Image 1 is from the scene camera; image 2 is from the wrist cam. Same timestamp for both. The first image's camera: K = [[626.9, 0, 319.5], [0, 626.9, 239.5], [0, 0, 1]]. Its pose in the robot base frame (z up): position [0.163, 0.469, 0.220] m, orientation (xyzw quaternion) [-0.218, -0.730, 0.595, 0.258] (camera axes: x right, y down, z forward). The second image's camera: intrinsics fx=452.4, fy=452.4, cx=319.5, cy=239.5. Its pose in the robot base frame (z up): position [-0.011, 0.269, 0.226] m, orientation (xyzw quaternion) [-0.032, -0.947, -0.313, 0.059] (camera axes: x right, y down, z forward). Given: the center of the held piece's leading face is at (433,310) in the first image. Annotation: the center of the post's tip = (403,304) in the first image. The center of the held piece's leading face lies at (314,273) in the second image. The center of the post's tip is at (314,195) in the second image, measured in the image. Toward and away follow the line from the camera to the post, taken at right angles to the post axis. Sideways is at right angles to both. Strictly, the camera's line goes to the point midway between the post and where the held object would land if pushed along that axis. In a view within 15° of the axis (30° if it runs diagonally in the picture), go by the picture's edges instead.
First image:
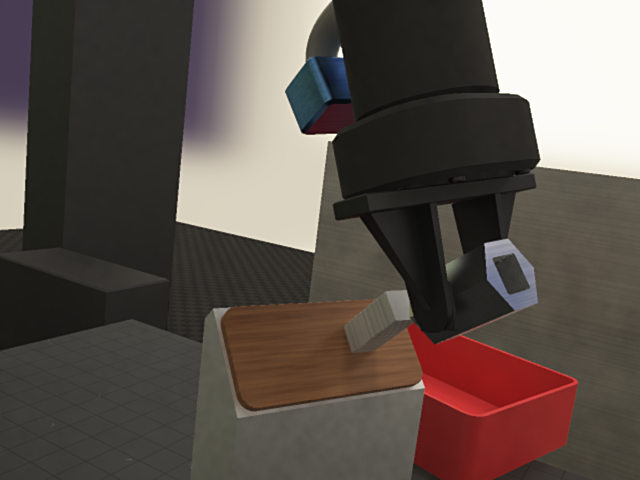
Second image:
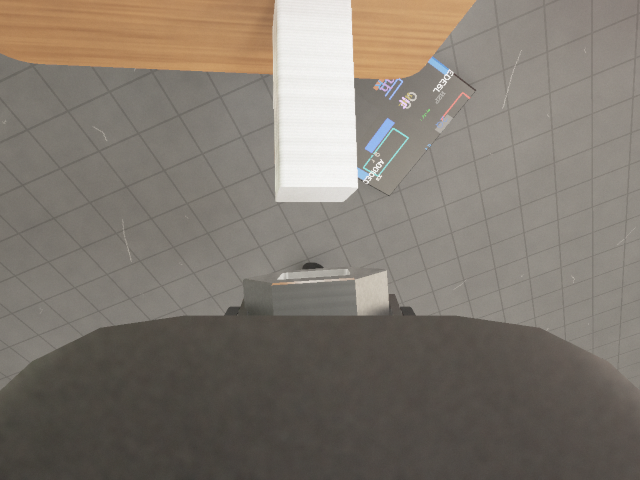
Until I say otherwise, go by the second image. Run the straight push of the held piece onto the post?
No. Tilt the held piece's back end 2° left and 7° closer to the camera, pivoting on its leading end. Twist it 10° clockwise, as seen from its back end. Shift the held piece 8.9 mm closer to the camera. Then guide it straight on.
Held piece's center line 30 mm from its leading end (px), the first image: (494,281)
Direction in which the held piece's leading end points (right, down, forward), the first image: [-0.55, 0.41, 0.73]
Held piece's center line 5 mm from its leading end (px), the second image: (316,300)
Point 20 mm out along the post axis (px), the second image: (317,313)
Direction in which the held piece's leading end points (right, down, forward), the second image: [-0.07, -1.00, -0.02]
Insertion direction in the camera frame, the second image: [-0.03, -0.99, 0.10]
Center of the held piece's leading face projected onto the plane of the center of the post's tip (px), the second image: (312,204)
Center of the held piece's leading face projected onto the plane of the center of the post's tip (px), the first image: (412,325)
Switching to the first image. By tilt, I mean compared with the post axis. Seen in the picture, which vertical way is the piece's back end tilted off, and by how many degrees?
Down, 7°
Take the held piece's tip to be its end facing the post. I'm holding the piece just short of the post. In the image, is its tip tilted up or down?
Up
